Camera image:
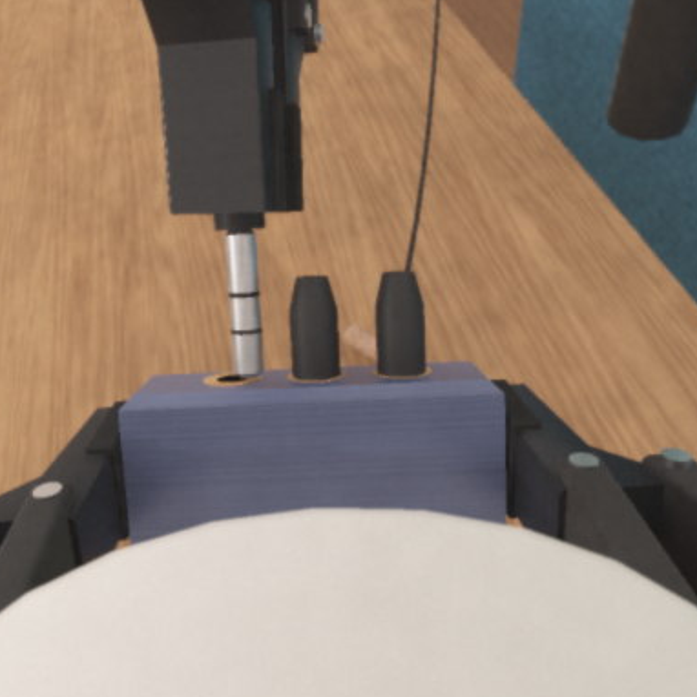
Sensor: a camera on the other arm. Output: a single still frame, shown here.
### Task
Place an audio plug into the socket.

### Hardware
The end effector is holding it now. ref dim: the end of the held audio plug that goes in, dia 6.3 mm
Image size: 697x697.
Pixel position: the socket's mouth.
(232, 378)
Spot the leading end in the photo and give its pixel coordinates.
(249, 375)
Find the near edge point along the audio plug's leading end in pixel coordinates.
(249, 377)
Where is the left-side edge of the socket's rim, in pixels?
(216, 380)
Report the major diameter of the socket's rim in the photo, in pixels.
31 px
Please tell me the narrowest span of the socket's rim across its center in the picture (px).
7 px
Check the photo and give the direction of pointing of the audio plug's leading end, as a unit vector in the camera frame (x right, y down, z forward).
[0.05, 0.99, 0.13]
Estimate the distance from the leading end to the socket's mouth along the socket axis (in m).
0.0015 m
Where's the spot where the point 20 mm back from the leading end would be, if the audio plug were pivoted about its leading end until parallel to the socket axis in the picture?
(243, 279)
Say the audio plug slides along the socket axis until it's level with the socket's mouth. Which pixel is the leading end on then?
(250, 382)
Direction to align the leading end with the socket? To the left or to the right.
left
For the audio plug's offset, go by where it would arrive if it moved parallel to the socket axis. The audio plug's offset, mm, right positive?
3.6 mm
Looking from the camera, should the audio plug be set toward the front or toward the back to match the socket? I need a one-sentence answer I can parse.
It should be set toward the back.
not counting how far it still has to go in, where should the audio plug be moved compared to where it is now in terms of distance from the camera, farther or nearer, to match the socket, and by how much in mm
farther, 4.1 mm
